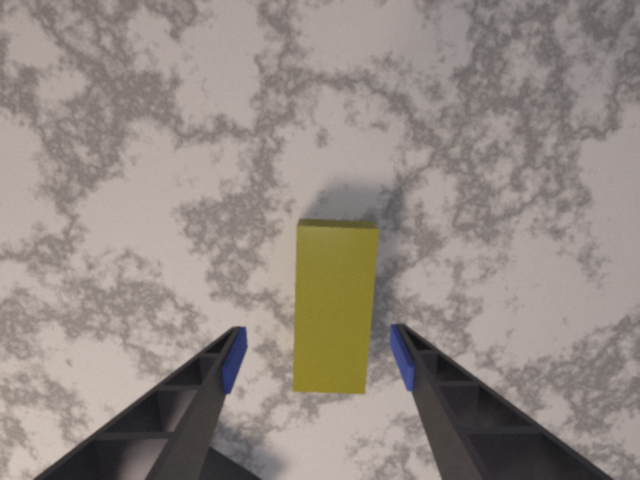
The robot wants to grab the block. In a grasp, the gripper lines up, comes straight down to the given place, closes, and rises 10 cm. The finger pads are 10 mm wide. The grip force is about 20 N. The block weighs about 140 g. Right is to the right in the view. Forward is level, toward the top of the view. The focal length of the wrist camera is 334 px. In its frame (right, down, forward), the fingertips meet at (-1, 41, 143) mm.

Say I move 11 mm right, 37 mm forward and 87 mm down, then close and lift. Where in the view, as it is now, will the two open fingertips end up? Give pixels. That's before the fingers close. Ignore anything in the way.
(288, 215) and (382, 214)

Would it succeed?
No

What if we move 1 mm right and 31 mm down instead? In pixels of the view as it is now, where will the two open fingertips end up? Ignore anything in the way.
(261, 305) and (379, 303)

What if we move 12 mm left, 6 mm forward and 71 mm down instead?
(251, 269) and (348, 268)

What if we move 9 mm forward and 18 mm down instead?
(254, 299) and (383, 297)

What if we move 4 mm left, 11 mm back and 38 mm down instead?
(256, 318) and (368, 316)
